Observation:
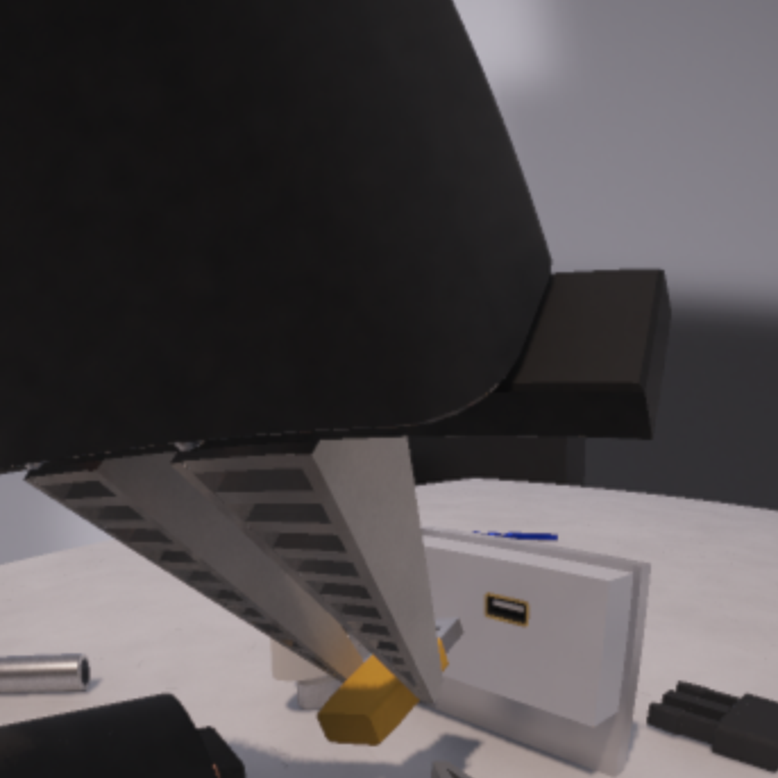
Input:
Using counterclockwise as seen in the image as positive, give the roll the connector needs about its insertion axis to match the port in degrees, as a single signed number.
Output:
-11
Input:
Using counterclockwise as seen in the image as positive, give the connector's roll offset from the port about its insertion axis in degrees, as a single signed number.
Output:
11
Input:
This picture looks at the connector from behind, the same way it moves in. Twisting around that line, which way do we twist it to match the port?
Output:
Clockwise.
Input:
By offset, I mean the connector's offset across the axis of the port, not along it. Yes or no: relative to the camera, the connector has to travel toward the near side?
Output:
Yes
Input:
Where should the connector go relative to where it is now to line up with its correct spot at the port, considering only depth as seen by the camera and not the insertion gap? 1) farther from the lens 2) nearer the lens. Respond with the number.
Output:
2
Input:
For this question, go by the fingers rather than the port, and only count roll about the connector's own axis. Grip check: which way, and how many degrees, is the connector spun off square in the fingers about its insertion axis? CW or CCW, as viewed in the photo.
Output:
CCW 11°
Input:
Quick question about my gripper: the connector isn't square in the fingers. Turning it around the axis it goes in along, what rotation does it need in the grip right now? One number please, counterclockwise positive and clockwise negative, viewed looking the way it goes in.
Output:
-11°
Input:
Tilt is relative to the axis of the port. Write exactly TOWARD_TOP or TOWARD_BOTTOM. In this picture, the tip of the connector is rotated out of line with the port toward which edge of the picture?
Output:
TOWARD_TOP
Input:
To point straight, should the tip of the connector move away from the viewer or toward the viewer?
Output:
toward
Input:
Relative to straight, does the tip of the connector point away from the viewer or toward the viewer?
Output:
away
